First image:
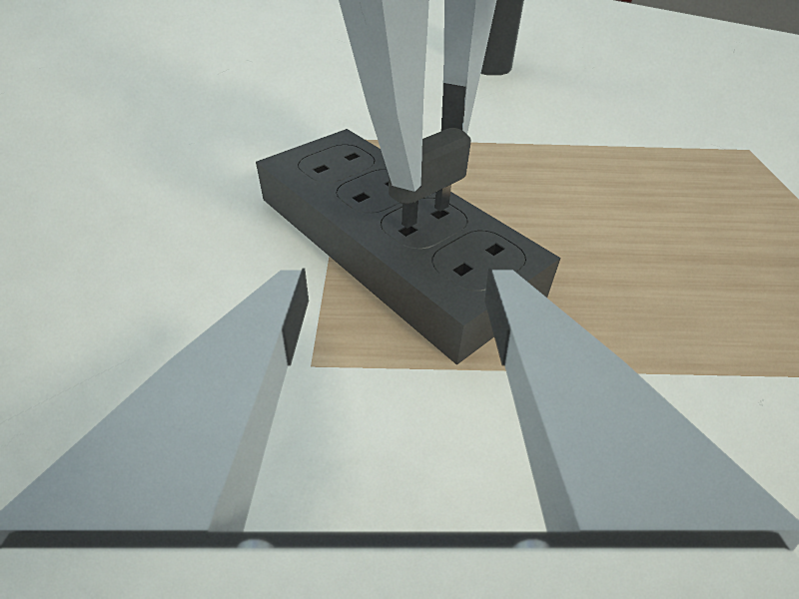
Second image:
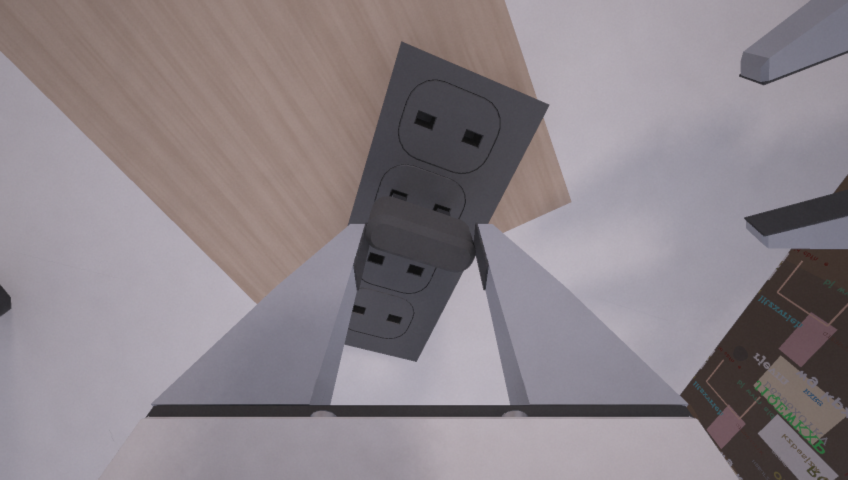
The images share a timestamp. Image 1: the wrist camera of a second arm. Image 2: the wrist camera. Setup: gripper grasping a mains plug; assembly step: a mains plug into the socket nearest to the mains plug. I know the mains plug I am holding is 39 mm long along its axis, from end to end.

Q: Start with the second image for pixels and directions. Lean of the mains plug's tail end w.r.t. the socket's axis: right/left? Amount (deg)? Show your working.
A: Leading end at [420, 206]
30 mm back along its center line: [421, 236]
If it were straight, that would be at [421, 237]
The difference has a component of 0.2 px left
At about 2.53 px/mm, that's 0.2 / 2.53 = 0.1 mm
Its tail end leans asin(0.1 / 30) = 0° that way
So: 0°
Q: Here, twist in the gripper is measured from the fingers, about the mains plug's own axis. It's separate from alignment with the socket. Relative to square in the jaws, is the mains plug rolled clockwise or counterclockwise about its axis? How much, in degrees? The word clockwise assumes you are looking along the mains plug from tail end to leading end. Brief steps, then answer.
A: Across its leading end, its midline runs from [391, 196] to [448, 215]
Square in the fingers, that would run from [390, 206] to [450, 206]
So it's rolled about 20° clockwise
So: clockwise, 20°
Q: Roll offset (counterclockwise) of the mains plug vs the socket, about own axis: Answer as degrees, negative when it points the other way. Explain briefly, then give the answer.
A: Across its leading end, its midline runs from [391, 196] to [448, 215]
Matched to the socket, that would run from [391, 196] to [448, 215]
So it's rolled about 0°
So: 0
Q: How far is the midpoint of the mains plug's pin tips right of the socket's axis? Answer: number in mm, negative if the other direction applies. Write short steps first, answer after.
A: Leading end at [420, 206], socket at [419, 204]
Gap along the axis ≈ 3.6 mm
Pushed straight in, it lands at [420, 203]
Its miss has a component of 0.6 px right
Scale that way ≈ 2.08 px/mm
Offset = 0.6 / 2.08 = 0.3 mm
So: +0.3
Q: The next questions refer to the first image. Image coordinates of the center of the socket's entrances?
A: [424, 221]
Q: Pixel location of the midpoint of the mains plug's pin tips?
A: [425, 216]
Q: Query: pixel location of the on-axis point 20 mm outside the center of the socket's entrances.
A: [427, 186]
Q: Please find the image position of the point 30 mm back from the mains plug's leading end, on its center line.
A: [430, 161]
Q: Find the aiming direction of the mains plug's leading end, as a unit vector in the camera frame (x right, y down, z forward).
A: [-0.03, 0.70, 0.71]
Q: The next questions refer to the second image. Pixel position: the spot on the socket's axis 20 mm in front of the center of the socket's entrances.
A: [420, 222]
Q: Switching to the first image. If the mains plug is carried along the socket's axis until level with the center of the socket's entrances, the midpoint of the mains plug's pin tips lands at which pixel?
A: [425, 222]
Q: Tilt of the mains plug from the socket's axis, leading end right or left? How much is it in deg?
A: 0°
